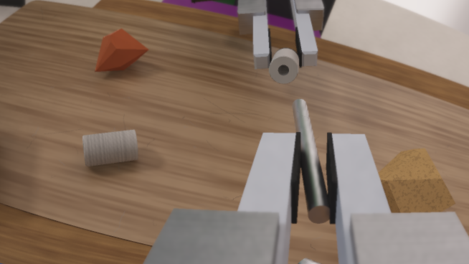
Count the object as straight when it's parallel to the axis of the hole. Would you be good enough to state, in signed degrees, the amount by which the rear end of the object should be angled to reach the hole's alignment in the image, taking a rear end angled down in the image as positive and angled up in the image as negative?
-5°
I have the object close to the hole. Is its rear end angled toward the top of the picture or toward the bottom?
Bottom
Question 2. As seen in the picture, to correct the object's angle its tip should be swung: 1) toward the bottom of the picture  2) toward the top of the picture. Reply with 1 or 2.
1
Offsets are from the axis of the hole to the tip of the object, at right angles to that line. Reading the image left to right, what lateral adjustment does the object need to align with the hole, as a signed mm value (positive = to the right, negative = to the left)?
-10.2 mm
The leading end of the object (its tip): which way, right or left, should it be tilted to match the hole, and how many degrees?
Right, 5°
